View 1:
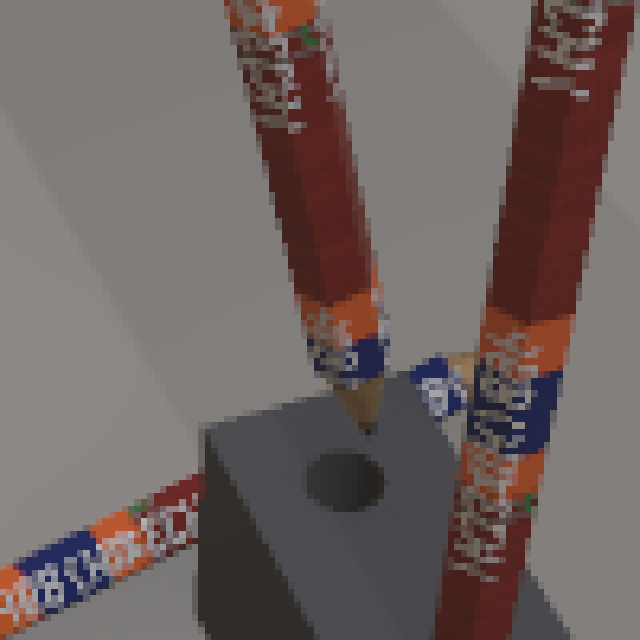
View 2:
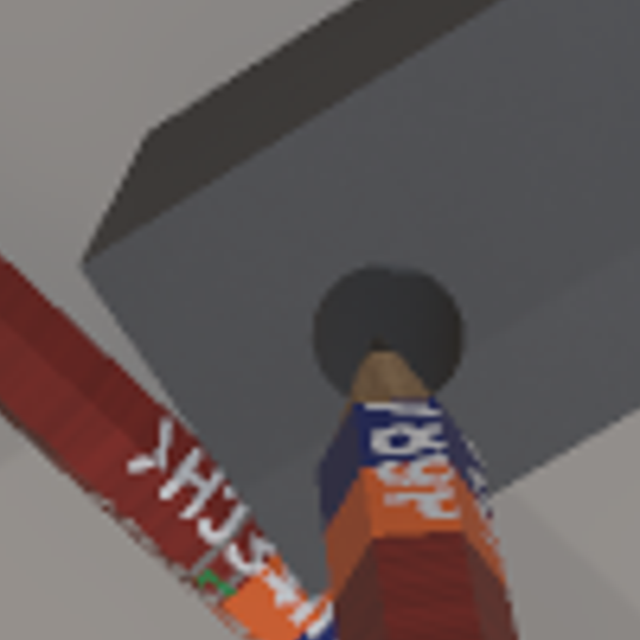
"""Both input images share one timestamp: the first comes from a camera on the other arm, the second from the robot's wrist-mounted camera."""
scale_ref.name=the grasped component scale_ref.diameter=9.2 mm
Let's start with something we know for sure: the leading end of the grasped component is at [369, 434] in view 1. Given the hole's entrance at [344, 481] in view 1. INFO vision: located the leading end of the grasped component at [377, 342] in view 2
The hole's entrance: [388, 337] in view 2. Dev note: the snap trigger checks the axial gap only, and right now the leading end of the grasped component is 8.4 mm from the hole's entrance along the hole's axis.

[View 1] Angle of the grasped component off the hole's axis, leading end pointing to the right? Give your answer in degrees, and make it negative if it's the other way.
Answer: +12
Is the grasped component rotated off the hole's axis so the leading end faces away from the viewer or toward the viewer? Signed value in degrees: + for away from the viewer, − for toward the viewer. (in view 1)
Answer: +7
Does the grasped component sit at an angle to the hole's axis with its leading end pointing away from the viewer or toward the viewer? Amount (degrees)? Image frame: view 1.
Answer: away, 7°
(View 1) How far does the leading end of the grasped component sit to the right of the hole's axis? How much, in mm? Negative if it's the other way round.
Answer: +2.2
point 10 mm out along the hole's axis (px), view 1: [351, 422]
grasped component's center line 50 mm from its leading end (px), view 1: [302, 127]
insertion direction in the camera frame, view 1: [0.00, 0.62, 0.79]
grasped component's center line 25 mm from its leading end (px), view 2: [415, 566]
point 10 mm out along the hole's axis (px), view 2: [380, 386]
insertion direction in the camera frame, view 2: [0.10, -0.31, 0.94]
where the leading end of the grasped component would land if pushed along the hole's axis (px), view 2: [384, 303]
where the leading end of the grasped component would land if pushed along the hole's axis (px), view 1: [364, 482]
